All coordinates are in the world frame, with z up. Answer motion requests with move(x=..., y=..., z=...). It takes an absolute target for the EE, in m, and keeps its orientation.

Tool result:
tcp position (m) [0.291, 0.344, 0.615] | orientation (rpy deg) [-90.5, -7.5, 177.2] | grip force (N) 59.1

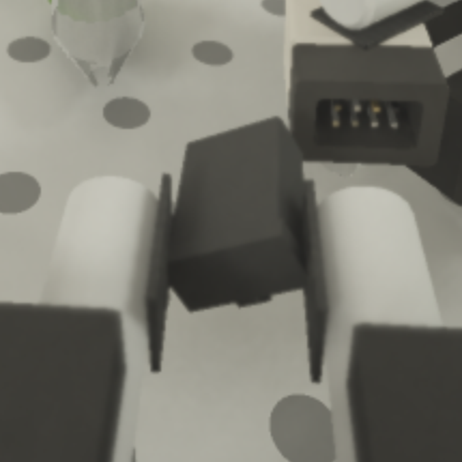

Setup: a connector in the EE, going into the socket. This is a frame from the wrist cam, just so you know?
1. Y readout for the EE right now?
0.344
